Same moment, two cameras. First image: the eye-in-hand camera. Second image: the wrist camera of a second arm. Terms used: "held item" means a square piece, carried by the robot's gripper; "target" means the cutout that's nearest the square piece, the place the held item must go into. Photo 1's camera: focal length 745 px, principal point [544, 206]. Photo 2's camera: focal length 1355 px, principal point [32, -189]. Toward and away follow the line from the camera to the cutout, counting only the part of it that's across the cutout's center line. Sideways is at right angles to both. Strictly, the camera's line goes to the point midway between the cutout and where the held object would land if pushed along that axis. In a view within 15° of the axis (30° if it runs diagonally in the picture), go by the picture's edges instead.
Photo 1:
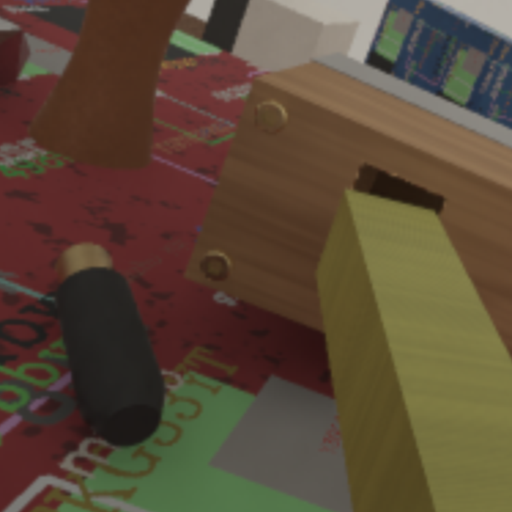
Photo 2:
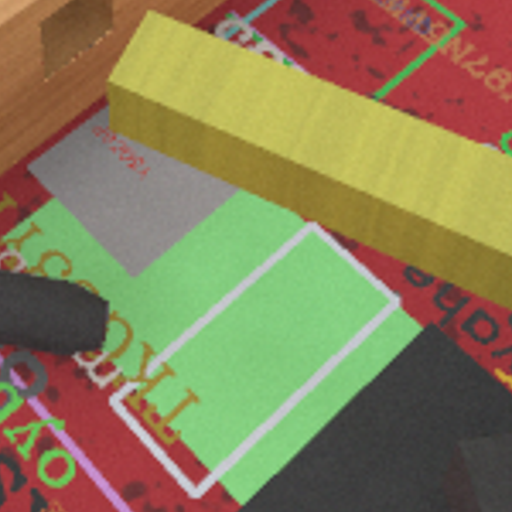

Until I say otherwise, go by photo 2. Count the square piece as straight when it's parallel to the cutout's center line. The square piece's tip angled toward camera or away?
toward

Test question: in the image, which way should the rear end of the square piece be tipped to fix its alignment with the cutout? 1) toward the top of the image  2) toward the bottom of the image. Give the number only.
2
